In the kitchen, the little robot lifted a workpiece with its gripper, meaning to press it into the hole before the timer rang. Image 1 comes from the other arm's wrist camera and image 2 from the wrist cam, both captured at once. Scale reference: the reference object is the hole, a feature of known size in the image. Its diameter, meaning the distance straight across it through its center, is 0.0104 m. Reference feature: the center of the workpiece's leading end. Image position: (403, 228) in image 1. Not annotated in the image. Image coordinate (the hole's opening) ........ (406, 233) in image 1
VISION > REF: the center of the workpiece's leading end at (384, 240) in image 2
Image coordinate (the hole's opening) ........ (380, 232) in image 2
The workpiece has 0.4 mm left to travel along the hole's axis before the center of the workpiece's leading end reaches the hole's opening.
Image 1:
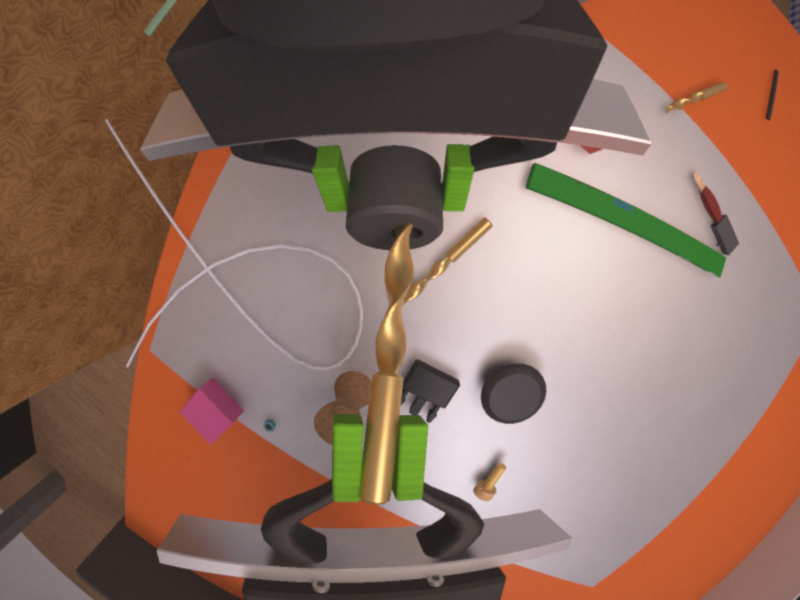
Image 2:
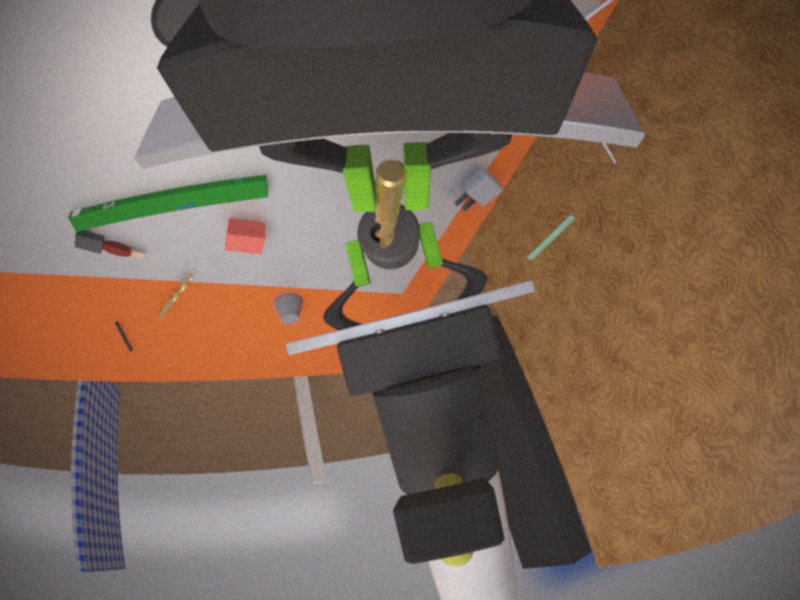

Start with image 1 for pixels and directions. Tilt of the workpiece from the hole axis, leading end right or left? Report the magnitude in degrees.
right, 5 degrees
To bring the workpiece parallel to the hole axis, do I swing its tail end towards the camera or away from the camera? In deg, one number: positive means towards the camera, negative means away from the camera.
-1
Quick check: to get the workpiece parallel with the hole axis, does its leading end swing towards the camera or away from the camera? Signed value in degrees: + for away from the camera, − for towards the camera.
-1
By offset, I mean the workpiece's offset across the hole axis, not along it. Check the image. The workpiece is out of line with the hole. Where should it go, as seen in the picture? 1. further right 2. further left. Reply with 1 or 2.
1
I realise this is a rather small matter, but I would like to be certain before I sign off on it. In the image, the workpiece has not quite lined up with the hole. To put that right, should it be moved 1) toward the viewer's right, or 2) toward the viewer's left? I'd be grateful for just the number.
1
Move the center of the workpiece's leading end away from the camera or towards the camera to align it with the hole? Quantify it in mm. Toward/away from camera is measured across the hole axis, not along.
away, 4.6 mm
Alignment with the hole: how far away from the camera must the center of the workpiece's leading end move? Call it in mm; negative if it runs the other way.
+4.6
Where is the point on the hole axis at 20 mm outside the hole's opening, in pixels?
(406, 292)
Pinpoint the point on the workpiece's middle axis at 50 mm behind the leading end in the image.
(386, 389)
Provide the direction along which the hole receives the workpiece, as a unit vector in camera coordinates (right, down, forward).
[0.01, -0.97, 0.26]
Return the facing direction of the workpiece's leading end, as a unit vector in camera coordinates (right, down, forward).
[0.10, -0.96, 0.27]
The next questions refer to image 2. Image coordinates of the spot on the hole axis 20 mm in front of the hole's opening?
(377, 221)
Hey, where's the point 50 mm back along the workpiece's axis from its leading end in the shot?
(387, 207)
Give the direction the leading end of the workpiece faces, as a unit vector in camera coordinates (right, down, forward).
[-0.07, 0.09, 0.99]
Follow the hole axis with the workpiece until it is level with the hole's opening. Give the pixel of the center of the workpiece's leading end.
(384, 240)
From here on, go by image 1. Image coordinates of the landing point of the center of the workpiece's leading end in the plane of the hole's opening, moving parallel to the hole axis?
(403, 227)
